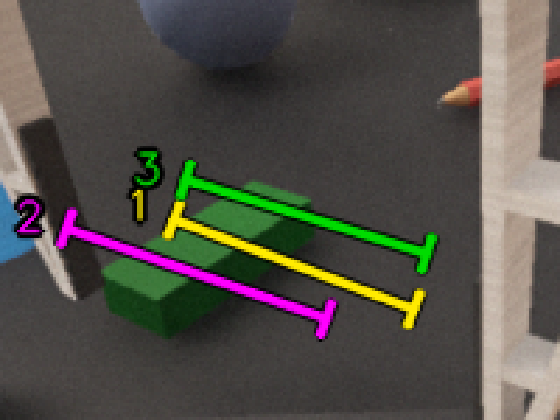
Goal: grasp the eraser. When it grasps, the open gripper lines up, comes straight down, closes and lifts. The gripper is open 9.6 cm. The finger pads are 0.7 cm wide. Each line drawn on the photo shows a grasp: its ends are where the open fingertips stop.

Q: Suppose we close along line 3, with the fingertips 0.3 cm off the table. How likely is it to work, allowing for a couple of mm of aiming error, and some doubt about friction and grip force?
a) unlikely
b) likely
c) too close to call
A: a
